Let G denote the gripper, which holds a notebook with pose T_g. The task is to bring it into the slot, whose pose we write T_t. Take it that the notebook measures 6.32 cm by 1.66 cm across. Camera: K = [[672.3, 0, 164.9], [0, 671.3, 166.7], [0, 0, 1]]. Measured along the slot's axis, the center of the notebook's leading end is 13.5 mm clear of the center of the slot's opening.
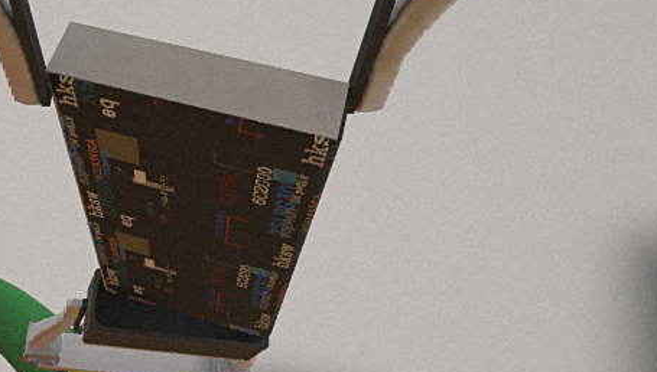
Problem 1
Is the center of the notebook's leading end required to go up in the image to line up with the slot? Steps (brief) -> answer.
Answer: Leading end at [191, 294], slot at [182, 308]
Gap along the axis ≈ 13.5 mm
Pushed straight in, it lands at [182, 305]
Its miss has a component of 3.3 px up in the image
Scale that way ≈ 2.5 px/mm
Offset = 3.3 / 2.5 = 1.3 mm
Final answer: no
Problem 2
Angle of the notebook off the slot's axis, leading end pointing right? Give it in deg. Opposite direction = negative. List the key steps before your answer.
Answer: Leading end at [191, 294]
50 mm back along its center line: [193, 237]
If it were straight, that would be at [234, 246]
The difference has a component of 39.1 px left
At about 3.11 px/mm, that's 39.1 / 3.11 = 12.6 mm
Its back end leans asin(12.6 / 50) = 15° that way, so its leading end points right
Final answer: 15
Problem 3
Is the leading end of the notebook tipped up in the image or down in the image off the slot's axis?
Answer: down
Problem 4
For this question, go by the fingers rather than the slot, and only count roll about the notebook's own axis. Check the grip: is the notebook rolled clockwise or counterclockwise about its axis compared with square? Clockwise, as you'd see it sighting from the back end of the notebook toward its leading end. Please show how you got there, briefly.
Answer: Across its leading end, its midline runs from [113, 272] to [273, 318]
Square in the fingers, that would run from [108, 291] to [275, 297]
So it's rolled about 15° clockwise
Final answer: clockwise
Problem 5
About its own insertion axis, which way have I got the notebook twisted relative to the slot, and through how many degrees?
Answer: Clockwise, through 15 degrees.
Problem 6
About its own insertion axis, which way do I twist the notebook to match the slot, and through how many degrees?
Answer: Counterclockwise, through 15 degrees.
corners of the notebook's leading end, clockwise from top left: [119, 255], [277, 300], [269, 337], [106, 289]
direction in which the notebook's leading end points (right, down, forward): [0.02, 0.52, 0.86]
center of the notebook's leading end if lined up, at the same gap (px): [191, 298]
